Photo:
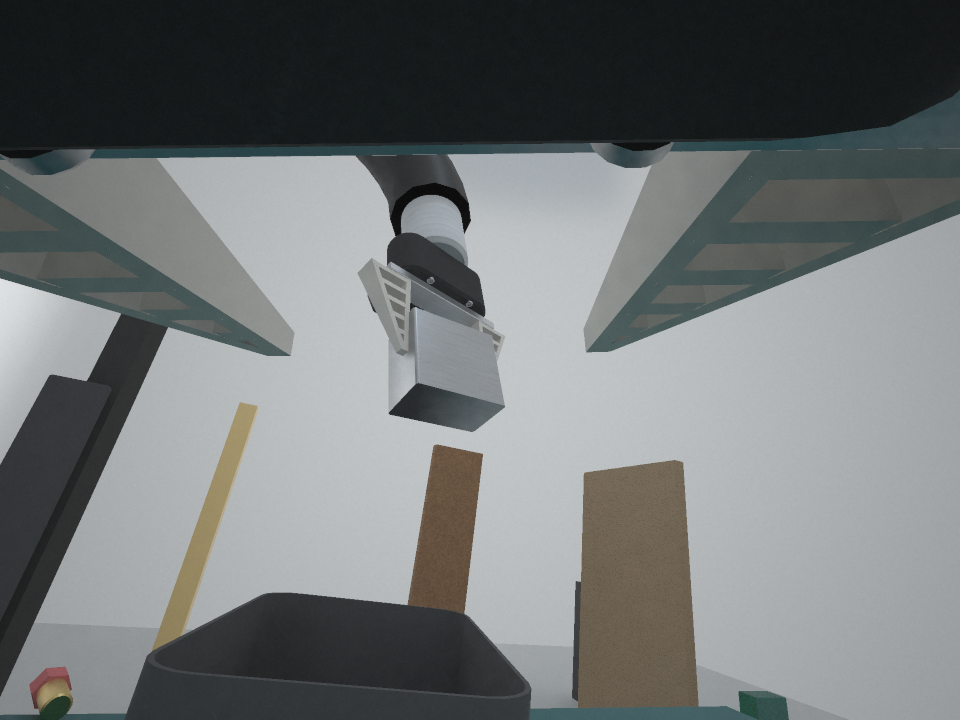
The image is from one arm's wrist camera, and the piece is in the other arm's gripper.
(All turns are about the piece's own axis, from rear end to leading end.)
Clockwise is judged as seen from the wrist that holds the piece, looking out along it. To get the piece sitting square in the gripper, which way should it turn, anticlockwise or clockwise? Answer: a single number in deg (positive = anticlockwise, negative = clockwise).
10
